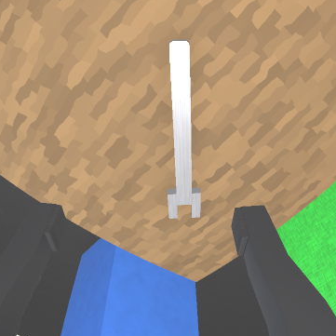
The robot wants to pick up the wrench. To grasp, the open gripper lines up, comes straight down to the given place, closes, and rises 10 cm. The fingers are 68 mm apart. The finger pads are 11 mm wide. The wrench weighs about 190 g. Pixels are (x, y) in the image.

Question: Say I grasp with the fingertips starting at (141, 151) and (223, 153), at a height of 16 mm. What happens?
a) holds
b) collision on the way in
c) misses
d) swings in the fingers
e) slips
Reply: c
